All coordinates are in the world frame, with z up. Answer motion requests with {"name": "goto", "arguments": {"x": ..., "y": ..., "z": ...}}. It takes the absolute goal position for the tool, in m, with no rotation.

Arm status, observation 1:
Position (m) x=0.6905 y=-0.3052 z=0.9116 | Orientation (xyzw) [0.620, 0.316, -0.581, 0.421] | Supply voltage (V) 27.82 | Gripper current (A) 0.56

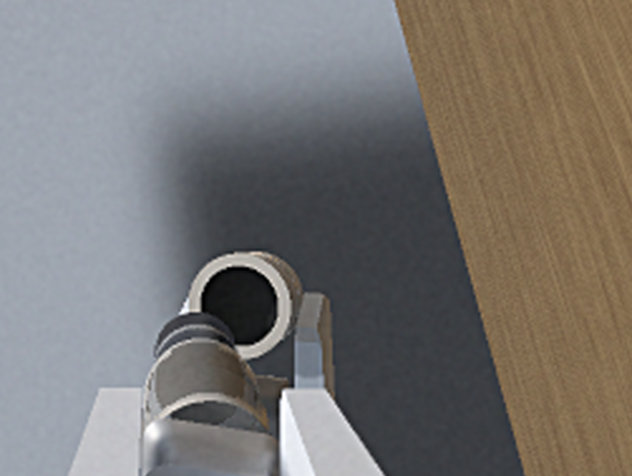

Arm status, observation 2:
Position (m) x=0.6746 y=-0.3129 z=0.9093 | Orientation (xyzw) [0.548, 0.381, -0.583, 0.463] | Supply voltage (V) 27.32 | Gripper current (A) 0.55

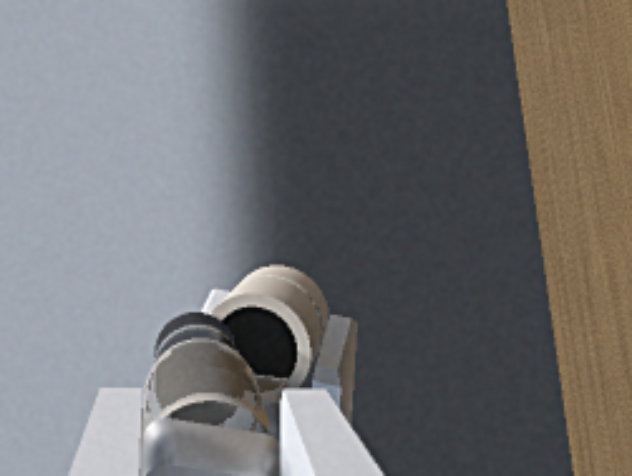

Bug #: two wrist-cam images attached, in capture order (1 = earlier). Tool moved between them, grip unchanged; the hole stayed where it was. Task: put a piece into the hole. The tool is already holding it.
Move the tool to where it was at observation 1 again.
{"name": "goto", "arguments": {"x": 0.6905, "y": -0.3052, "z": 0.9116}}
